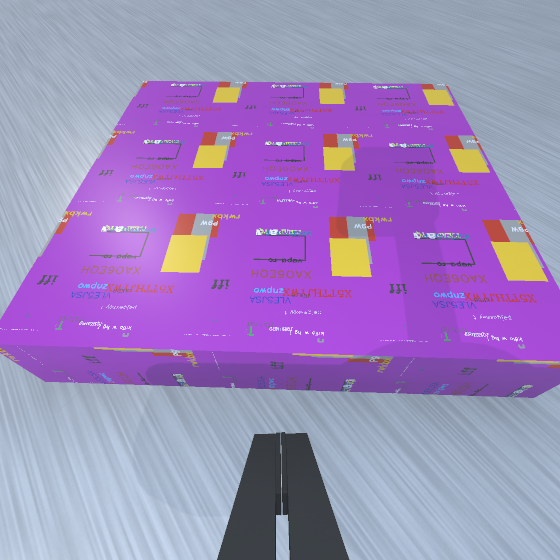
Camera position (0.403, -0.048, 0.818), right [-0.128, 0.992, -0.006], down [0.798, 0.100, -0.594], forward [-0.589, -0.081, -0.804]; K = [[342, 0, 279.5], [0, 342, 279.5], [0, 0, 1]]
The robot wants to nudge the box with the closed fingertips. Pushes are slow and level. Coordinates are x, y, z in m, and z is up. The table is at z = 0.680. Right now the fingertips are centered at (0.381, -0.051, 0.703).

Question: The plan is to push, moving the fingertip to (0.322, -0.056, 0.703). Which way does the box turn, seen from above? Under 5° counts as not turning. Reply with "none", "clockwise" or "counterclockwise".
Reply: none

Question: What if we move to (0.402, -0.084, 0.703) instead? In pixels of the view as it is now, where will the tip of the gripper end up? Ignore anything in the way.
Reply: (156, 506)

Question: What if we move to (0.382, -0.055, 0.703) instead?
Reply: (269, 444)

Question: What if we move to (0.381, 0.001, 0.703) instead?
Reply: (455, 465)
